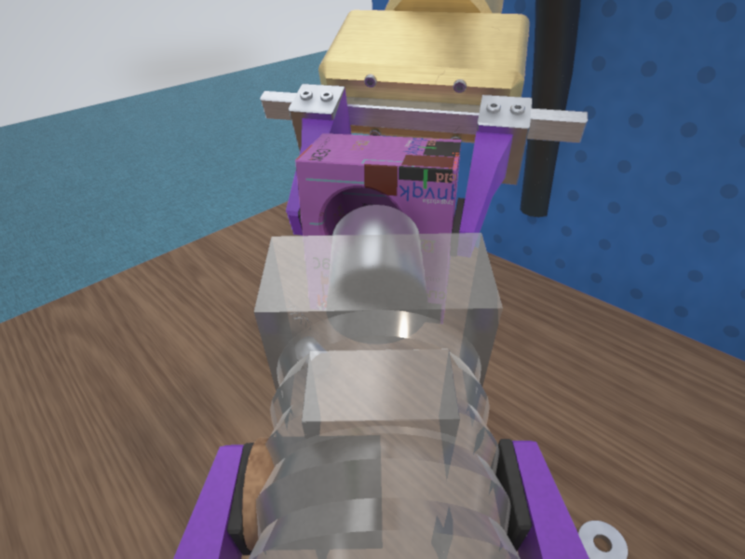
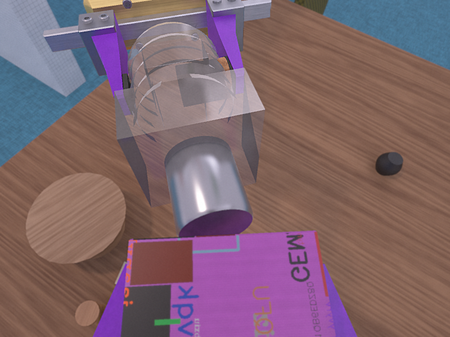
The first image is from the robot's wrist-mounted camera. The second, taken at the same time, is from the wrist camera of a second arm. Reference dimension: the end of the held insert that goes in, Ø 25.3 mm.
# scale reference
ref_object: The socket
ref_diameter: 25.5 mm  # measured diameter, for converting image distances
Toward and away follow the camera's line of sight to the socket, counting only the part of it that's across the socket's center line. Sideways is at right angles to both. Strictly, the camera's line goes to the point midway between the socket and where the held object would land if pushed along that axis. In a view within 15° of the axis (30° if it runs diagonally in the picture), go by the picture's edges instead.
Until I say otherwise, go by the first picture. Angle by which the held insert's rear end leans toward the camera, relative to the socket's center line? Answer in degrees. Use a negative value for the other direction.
-6

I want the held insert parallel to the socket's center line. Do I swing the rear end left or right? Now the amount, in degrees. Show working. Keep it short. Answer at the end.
Tip at (375, 239)
50 mm back along its center line: (379, 386)
If it were straight, that would be at (328, 352)
The difference has a component of 62.1 px right
At about 4.79 px/mm, that's 62.1 / 4.79 = 13.0 mm
Its rear end leans asin(13.0 / 50) = 15° that way, so its tip points left
Answer: 15 degrees left

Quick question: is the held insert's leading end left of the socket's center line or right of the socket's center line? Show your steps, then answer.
Tip at (375, 239), socket at (362, 228)
Gap along the axis ≈ 5.9 mm
Pushed straight in, it lands at (379, 230)
Its miss has a component of 16.6 px right
Scale that way ≈ 3.32 px/mm
Offset = 16.6 / 3.32 = 5.0 mm
Answer: Right

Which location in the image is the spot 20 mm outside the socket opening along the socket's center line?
(346, 261)

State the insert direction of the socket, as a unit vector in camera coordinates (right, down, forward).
[0.20, -0.53, 0.83]

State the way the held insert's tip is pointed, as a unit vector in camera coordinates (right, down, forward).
[-0.01, -0.69, 0.72]

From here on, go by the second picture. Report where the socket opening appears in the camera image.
(234, 246)

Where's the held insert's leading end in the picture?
(216, 228)

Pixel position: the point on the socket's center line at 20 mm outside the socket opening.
(230, 186)

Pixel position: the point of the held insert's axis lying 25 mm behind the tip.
(200, 166)

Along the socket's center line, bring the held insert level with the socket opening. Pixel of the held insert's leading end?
(217, 247)

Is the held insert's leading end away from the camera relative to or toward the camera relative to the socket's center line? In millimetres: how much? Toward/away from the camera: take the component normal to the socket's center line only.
0.1 mm toward

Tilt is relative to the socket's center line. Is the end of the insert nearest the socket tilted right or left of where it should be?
right

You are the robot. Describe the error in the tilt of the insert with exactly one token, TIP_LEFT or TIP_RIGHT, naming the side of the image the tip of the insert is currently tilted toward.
TIP_RIGHT
